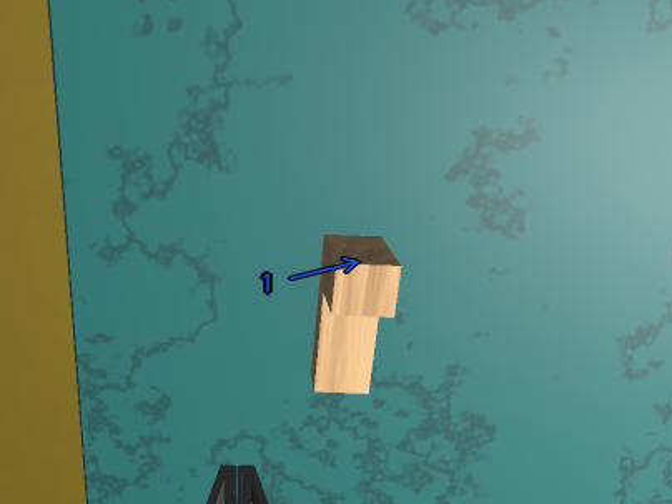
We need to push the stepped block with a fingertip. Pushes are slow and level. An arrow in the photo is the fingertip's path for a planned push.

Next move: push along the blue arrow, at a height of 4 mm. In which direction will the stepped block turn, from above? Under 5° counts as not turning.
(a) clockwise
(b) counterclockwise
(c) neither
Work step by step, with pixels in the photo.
The push goes from (290, 278) to (357, 261).
In the photo, it goes mostly right.
The center of mass is at (351, 304). Projected to the push's height, it's at (347, 295).
The push's line passes above the center of mass.
Pushing right, above the center of mass, turns it clockwise.
Answer: a
